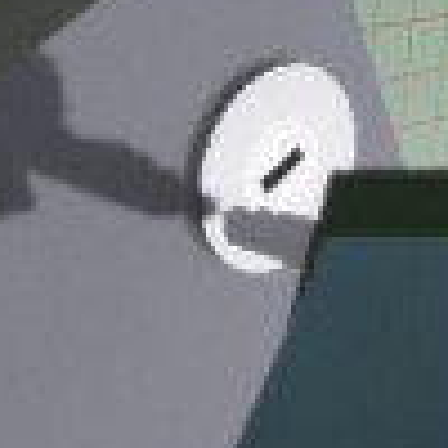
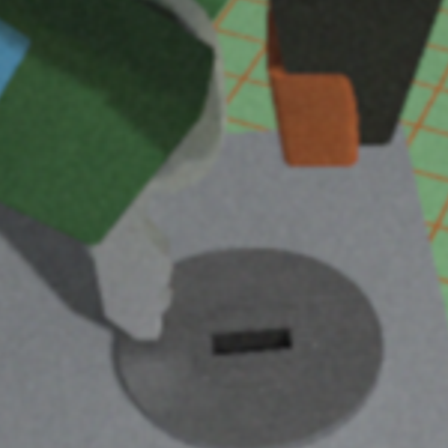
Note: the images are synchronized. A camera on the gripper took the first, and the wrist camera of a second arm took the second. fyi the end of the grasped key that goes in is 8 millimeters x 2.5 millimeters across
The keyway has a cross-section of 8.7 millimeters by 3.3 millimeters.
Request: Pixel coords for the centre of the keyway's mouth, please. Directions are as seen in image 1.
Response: (282, 169)

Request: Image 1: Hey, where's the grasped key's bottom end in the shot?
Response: (231, 216)

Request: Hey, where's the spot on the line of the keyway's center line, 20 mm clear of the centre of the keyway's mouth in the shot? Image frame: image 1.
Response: (396, 211)

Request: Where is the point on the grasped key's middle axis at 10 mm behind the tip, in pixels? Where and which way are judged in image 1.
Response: (285, 233)

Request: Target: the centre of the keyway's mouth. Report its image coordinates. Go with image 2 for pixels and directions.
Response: (252, 341)

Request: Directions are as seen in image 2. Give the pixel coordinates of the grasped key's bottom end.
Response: (148, 330)

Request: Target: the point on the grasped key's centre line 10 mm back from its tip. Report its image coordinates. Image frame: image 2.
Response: (137, 259)

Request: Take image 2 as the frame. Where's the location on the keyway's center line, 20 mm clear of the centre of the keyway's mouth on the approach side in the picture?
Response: (241, 205)

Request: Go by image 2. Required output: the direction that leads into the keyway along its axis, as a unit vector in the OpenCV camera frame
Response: [-0.04, 0.59, 0.81]

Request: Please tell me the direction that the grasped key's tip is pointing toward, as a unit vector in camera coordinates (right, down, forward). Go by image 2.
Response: [-0.02, 0.66, 0.75]

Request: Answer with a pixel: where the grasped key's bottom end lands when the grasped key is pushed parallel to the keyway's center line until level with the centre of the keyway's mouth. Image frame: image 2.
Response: (150, 339)

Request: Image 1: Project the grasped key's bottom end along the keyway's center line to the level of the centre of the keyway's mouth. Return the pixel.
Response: (223, 212)

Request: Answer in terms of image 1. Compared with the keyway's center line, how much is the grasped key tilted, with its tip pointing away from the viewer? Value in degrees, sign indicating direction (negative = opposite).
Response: 5

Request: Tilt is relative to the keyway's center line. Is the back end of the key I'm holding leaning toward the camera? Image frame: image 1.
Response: Yes.

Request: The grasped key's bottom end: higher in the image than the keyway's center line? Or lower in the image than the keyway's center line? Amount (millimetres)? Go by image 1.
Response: 8 mm lower

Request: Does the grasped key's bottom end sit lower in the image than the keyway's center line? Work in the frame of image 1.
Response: yes

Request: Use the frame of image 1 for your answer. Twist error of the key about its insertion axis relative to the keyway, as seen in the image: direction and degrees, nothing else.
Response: clockwise 12°

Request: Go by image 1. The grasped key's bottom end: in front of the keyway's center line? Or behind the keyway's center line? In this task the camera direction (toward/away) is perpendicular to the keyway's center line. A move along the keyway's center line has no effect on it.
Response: in front

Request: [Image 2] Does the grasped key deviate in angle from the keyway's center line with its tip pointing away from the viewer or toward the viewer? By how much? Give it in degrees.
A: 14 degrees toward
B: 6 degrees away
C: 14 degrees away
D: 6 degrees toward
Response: D
